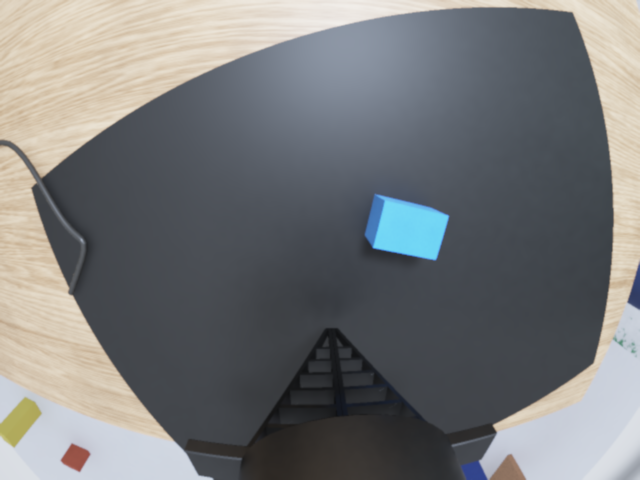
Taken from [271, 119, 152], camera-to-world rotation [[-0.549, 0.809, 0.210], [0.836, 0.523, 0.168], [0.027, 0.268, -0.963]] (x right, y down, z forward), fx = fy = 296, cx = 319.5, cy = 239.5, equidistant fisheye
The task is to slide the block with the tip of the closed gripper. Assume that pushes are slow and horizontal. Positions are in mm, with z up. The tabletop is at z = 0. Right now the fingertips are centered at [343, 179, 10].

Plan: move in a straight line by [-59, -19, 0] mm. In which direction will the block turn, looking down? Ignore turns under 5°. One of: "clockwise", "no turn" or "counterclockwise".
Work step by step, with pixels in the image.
The push goes from [331, 331] to [366, 227].
In the image, it goes mostly up.
The center of mass is at [404, 226].
The push's line passes left of the center of mass.
Pushing up, left of the center of mass, turns it clockwise.
Answer: clockwise

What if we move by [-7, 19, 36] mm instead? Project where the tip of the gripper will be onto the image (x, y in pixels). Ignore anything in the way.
[376, 376]

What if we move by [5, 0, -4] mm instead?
[326, 333]

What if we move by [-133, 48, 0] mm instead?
[524, 187]

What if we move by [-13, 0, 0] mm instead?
[345, 313]

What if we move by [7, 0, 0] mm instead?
[324, 339]
